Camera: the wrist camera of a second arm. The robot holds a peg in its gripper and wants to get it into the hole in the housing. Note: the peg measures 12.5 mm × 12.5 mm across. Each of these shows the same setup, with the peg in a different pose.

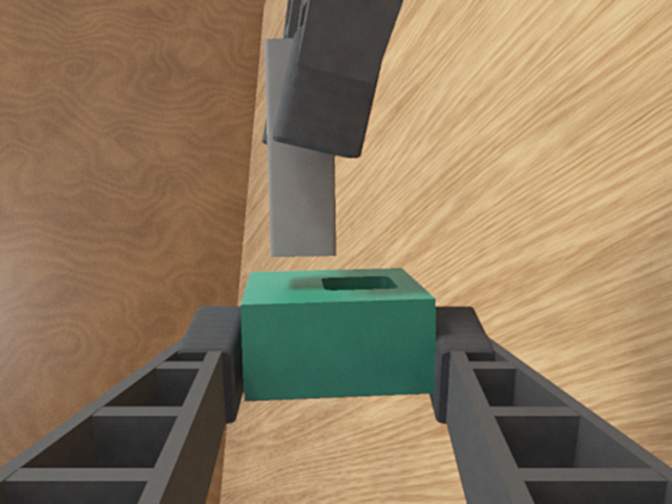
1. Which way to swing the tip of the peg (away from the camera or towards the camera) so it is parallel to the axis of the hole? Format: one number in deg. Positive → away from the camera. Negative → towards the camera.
1
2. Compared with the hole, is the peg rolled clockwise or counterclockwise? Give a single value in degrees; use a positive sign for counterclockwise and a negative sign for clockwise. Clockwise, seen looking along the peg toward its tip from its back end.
-4
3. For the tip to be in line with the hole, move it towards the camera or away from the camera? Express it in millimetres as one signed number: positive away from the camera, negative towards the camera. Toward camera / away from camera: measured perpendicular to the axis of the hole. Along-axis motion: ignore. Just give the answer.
0.8
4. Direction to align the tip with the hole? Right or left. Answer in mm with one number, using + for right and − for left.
10.6
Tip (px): (304, 252)
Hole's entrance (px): (358, 282)
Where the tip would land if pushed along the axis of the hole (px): (305, 284)
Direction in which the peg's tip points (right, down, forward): [0.02, 0.99, 0.12]
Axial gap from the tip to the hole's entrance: 6.3 mm

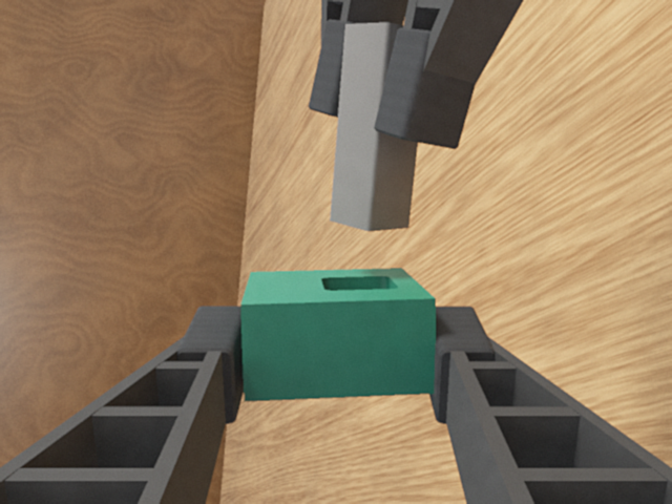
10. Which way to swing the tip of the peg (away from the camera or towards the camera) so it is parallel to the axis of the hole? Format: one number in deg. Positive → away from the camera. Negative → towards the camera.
-5
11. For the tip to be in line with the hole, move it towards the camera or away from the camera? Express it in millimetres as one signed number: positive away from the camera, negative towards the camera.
-10.0
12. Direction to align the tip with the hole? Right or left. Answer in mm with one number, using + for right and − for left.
-2.4
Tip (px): (369, 224)
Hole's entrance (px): (358, 282)
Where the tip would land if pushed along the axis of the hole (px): (369, 274)
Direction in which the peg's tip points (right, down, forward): [-0.08, 0.97, 0.22]
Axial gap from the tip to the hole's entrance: 10.8 mm

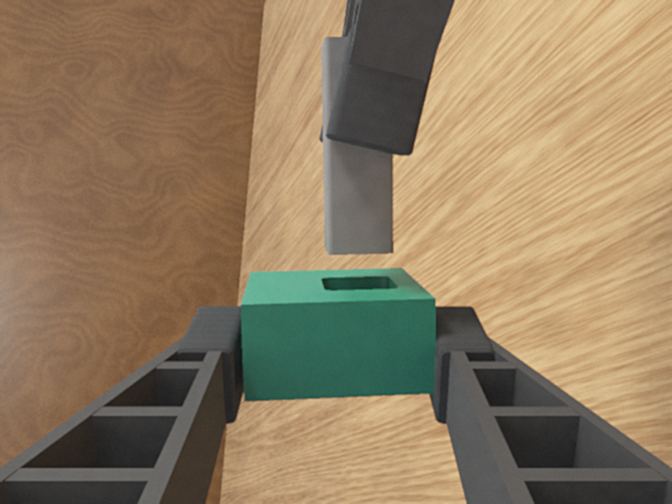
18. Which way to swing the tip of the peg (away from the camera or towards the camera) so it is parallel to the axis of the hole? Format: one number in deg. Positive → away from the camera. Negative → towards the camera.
0
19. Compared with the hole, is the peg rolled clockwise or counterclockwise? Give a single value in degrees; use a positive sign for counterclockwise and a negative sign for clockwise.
0
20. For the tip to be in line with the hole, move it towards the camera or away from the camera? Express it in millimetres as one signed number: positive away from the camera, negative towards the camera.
0.0
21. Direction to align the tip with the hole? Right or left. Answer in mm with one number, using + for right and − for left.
0.0
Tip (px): (357, 250)
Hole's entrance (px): (358, 282)
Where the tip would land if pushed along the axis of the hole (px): (358, 282)
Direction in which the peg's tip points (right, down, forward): [0.01, 0.99, 0.14]
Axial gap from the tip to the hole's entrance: 6.6 mm

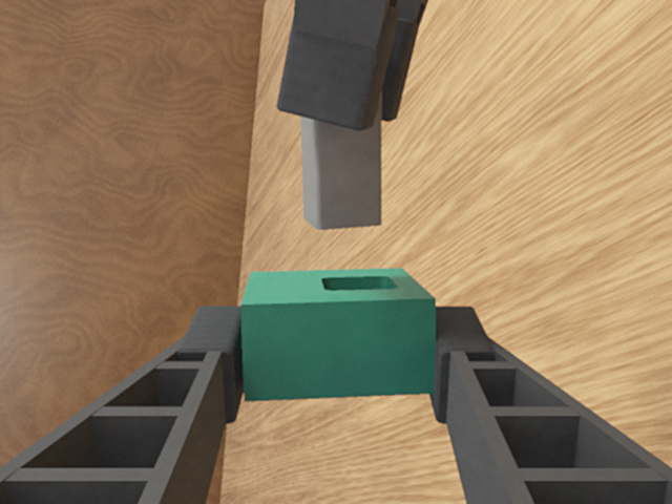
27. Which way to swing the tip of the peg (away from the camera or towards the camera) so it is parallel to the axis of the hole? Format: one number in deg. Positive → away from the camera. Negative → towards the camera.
-6
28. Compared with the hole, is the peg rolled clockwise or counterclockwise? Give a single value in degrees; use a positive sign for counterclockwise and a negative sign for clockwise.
11
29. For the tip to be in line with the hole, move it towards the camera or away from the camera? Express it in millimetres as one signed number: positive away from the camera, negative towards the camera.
3.2
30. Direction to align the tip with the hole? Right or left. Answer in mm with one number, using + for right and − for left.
3.1
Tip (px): (341, 221)
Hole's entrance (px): (358, 282)
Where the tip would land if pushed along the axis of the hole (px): (342, 286)
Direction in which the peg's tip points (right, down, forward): [0.02, 0.97, 0.24]
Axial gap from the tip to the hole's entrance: 12.6 mm

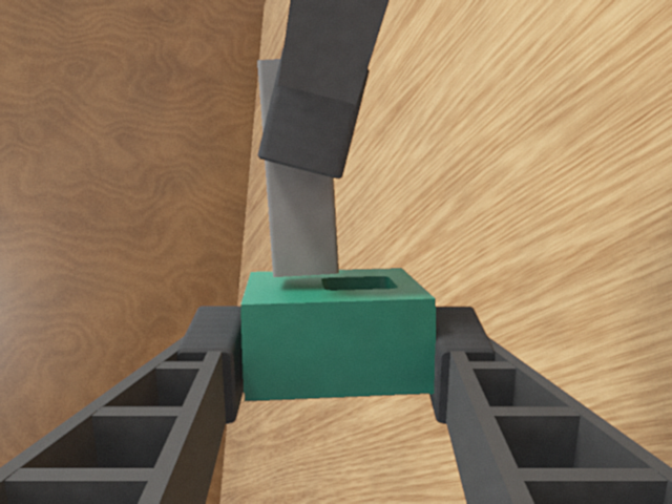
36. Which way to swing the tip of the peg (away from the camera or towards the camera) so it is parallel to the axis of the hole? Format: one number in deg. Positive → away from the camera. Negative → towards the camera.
0
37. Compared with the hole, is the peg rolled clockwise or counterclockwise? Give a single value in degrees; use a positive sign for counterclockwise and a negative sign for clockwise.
-5
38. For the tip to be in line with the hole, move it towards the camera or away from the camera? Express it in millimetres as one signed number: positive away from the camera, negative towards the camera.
0.9
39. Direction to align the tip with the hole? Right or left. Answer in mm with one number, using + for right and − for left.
10.1
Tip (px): (307, 270)
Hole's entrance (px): (358, 282)
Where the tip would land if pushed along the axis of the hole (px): (307, 284)
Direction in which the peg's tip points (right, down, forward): [0.06, 0.99, 0.14]
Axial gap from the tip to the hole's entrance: 2.9 mm

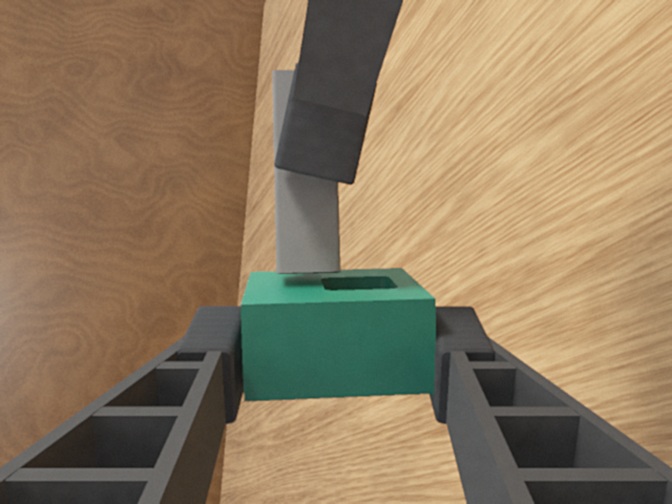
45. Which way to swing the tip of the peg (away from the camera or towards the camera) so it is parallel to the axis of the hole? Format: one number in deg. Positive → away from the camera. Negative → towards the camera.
11
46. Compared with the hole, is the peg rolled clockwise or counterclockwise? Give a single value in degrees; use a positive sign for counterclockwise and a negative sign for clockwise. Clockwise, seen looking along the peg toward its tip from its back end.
-5
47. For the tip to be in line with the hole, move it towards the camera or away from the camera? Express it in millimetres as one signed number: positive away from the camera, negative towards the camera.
-2.1
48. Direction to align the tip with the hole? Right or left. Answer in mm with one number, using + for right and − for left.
9.7
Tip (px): (309, 272)
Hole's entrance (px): (358, 282)
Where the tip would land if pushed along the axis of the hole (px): (310, 281)
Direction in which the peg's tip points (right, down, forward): [0.03, 1.00, -0.05]
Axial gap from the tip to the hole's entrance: 1.8 mm
